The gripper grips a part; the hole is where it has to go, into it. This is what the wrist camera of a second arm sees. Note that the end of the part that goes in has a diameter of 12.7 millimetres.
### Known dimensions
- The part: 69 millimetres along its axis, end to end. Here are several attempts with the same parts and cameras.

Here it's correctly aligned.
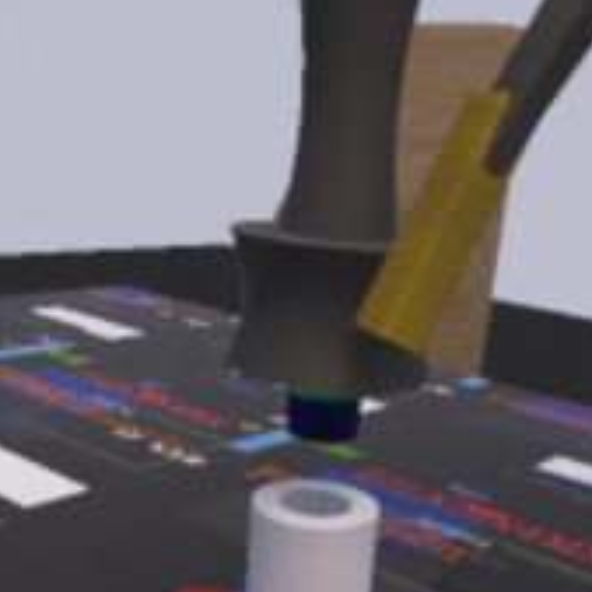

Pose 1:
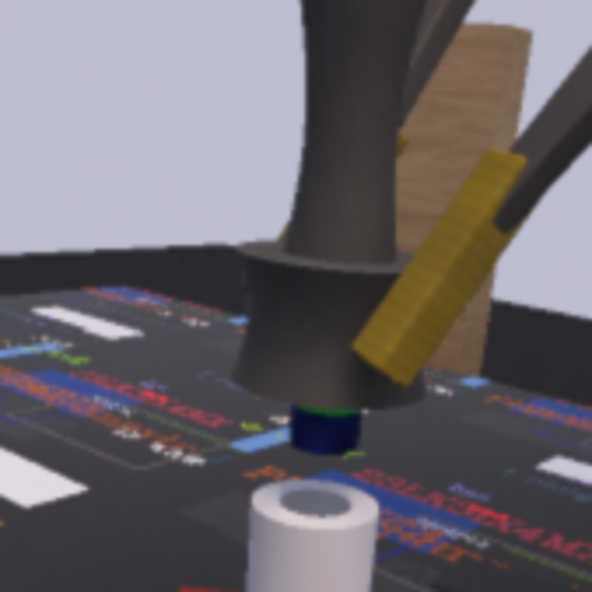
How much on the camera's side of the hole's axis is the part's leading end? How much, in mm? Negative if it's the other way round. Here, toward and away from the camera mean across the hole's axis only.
-5
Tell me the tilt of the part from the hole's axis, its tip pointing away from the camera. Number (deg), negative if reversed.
0
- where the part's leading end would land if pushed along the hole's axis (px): (319, 493)
